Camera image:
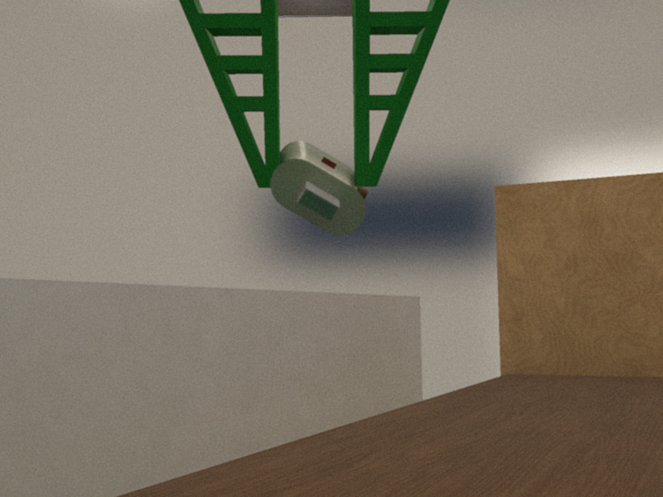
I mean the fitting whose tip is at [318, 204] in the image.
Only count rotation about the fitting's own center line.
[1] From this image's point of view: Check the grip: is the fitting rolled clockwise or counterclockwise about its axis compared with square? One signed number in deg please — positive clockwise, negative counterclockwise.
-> 31.2
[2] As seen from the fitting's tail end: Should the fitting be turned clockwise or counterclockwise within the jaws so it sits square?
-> Clockwise
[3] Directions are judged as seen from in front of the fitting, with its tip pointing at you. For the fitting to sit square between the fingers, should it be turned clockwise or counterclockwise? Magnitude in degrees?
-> Counterclockwise, 31.2°
